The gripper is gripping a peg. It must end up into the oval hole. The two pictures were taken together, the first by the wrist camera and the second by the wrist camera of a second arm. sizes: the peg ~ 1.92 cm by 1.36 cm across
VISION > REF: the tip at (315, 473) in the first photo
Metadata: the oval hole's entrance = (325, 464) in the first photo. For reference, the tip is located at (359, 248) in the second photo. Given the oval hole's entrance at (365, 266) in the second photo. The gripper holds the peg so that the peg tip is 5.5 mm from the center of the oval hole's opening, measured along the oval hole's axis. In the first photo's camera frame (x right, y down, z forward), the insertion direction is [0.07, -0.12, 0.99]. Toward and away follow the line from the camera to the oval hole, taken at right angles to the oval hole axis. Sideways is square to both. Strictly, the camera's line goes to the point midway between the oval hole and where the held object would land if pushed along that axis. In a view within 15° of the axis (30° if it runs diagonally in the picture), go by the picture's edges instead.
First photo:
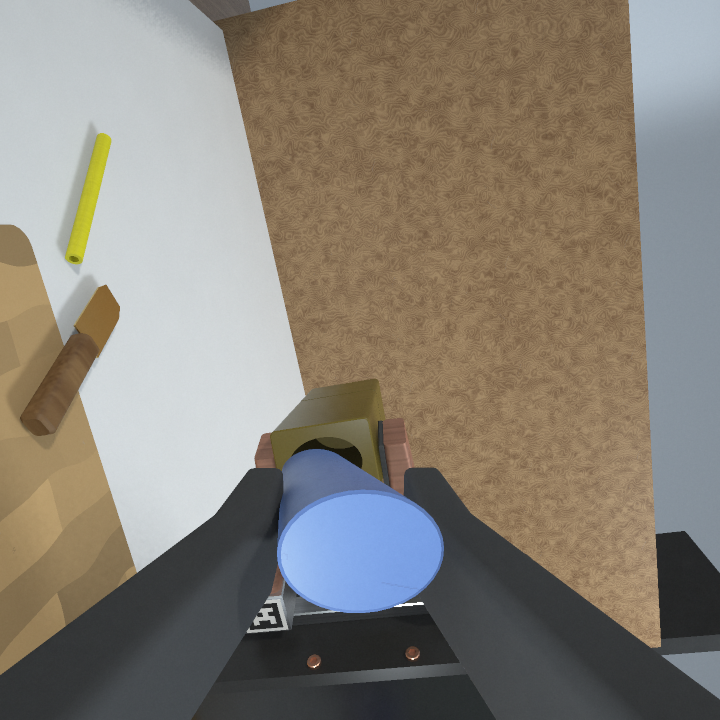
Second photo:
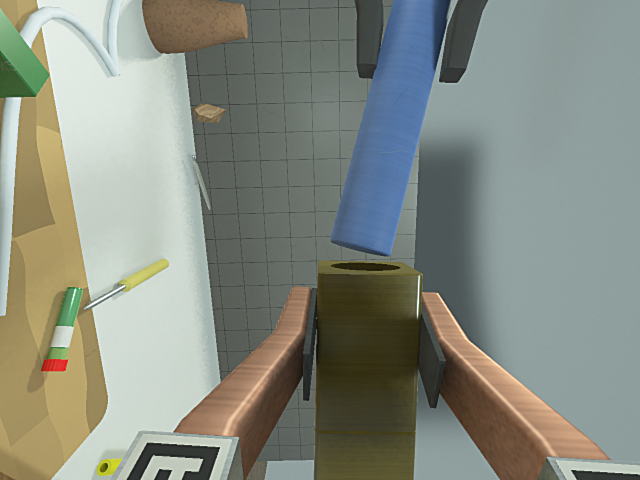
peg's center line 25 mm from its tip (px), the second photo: (378, 172)
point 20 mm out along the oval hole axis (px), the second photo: (367, 201)
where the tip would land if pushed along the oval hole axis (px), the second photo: (358, 266)
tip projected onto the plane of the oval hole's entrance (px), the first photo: (318, 467)
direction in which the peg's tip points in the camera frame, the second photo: [-0.26, 0.96, -0.11]
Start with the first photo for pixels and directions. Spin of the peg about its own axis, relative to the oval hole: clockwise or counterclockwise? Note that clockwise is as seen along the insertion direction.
clockwise
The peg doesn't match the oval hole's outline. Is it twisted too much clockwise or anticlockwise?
clockwise
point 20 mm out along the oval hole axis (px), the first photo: (315, 488)
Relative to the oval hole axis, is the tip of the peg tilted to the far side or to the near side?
far side
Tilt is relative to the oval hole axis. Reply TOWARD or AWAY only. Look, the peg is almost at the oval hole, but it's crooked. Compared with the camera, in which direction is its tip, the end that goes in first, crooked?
AWAY
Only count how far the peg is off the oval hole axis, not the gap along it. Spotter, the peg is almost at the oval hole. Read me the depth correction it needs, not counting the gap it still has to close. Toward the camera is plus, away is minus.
+1.7 mm
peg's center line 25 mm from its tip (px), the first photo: (321, 483)
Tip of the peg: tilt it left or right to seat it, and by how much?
Right by 5.5°
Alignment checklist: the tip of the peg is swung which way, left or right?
left
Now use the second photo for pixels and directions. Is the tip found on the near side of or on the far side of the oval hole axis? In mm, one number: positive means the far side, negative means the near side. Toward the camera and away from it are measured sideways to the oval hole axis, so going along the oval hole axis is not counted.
-0.9
